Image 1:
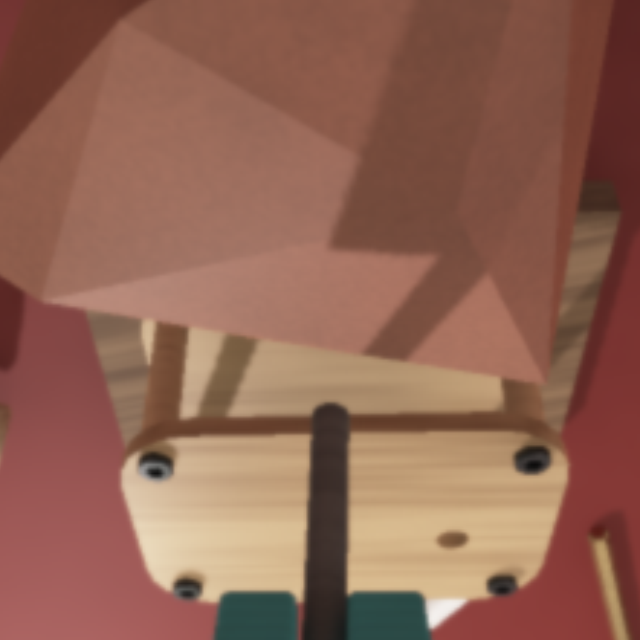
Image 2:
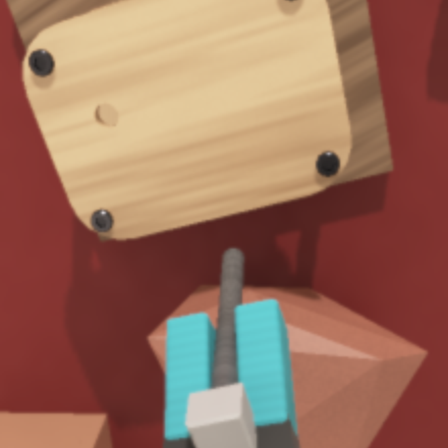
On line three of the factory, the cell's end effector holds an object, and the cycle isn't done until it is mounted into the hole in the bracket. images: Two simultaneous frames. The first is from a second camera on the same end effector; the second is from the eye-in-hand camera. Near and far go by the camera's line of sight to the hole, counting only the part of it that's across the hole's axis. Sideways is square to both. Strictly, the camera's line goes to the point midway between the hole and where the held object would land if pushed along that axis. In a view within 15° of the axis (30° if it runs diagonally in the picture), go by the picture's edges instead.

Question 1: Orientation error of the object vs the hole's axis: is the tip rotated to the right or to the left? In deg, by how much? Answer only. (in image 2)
Left, 5 degrees
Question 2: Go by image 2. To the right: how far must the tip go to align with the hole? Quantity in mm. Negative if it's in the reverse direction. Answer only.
-35.8
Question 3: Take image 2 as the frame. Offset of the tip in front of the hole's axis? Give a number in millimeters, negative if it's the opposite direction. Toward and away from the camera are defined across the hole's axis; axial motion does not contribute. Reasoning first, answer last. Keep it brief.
Image 2: tip at (233, 258), hole at (106, 116)
Image 1: tip at (330, 416), hole at (452, 539)
Let g be the gap along the axis, d the offset away from image 2's camera, and s the offset to the right in image 2
s ≈ 35.8 mm
In image 2 it looks -0.7 mm out along the axis: 0.32 g + 0.88 d - 0.35 s = -0.7
In image 1 it looks -15.6 mm out along the axis: 0.85 g - 0.33 d - 0.42 s = -15.6
Solving: g = 4.0 mm, d = 12.0 mm
Answer: -12.0
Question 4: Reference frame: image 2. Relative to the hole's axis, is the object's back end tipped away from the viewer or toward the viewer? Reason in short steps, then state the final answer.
Tip at (233, 258)
50 mm back along its center line: (223, 405)
If it were straight, that would be at (206, 386)
The difference has a component of 9.8 px away from the viewer
At about 5.49 px/mm, that's 9.8 / 5.49 = 1.8 mm
Its back end leans asin(1.8 / 50) = 2° that way, so its tip points toward the viewer
Answer: Away
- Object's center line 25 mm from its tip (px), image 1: (325, 594)
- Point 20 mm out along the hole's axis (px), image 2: (79, 141)
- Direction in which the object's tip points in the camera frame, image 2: [0.04, -0.60, 0.80]
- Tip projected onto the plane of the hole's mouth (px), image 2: (234, 251)
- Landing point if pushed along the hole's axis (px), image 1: (330, 391)
